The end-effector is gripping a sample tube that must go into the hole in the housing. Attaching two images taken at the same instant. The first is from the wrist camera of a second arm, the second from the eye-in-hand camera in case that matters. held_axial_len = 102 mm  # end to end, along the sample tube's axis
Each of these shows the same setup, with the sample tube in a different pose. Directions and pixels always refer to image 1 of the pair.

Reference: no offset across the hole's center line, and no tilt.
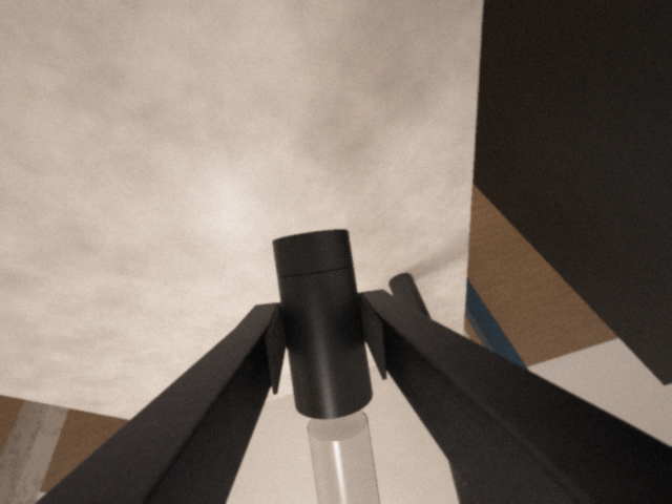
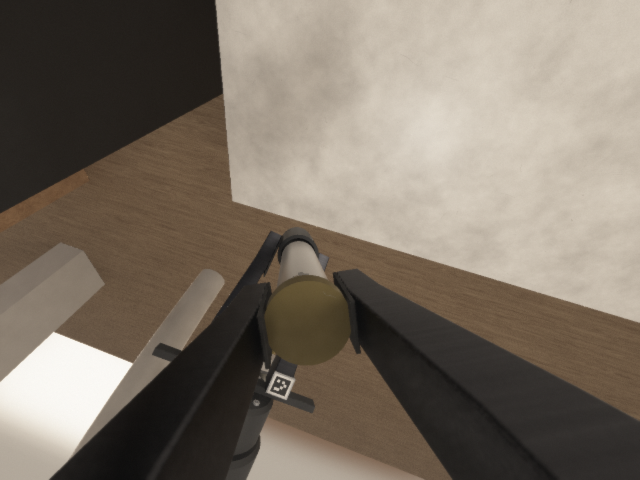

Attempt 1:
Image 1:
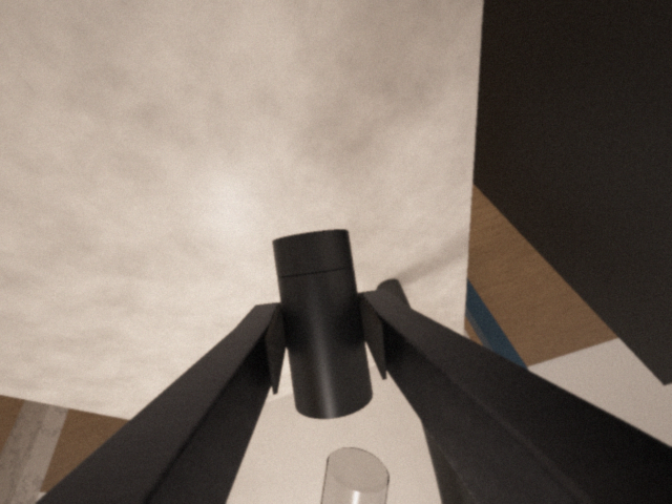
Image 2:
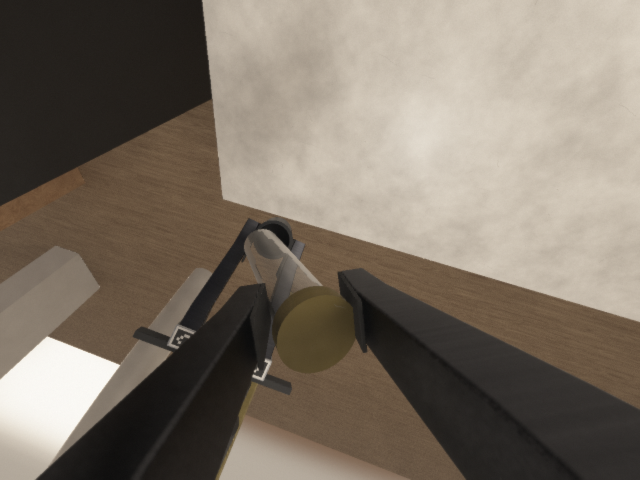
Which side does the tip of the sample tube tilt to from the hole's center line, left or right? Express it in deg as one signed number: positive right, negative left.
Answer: 17
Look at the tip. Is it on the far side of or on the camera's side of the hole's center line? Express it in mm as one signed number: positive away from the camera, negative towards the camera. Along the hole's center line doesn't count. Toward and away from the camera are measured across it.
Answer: -3.3
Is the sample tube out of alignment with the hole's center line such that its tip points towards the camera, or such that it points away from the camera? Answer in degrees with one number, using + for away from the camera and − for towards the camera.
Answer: 1
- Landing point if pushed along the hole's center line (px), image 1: (348, 399)
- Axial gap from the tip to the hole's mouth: 23.1 mm

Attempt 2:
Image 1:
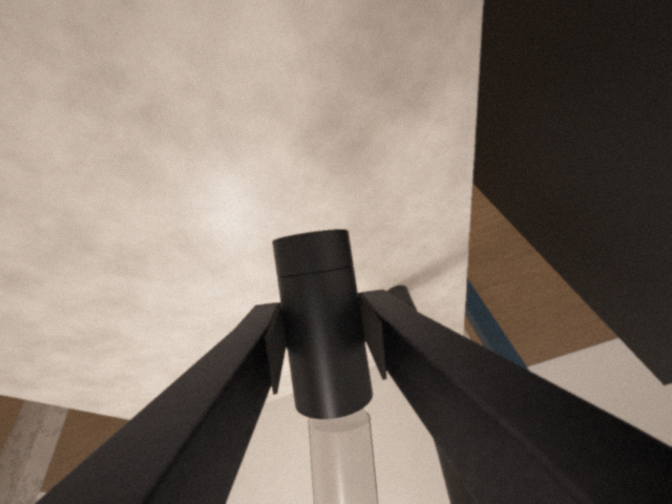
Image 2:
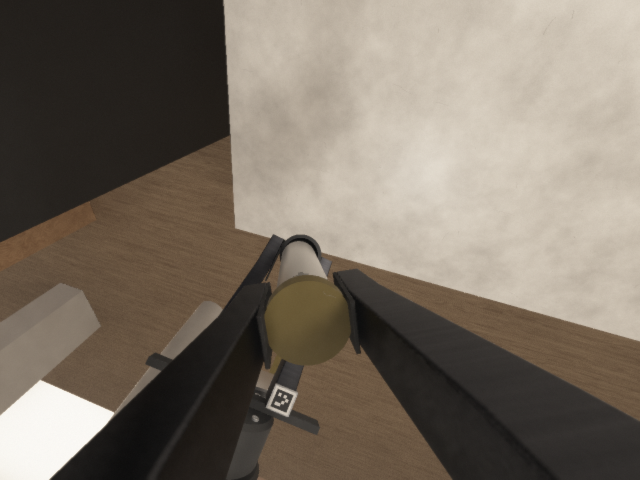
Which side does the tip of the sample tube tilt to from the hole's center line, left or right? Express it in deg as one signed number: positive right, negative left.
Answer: 4
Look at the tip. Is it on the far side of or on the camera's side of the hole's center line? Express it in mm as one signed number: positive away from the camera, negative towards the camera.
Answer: -1.9
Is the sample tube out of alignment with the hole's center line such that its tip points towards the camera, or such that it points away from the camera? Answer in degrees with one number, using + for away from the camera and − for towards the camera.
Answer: 8
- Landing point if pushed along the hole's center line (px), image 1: (336, 399)
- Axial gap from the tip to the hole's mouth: 5.7 mm
